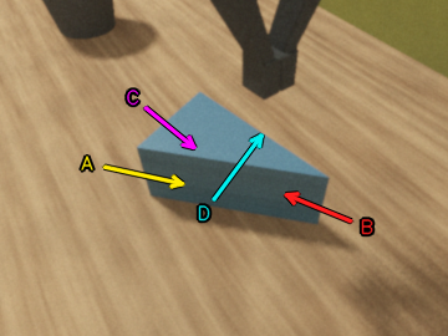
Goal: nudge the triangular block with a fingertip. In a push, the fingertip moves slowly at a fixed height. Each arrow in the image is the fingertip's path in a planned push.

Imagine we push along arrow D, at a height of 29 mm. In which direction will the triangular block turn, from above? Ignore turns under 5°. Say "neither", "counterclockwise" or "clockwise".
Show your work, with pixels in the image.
The push goes from (214, 199) to (261, 135).
In the image, it goes mostly up.
The center of mass is at (220, 161). Projected to the push's height, it's at (219, 150).
The push's line passes right of the center of mass.
Pushing up, right of the center of mass, turns it counterclockwise.
Answer: counterclockwise
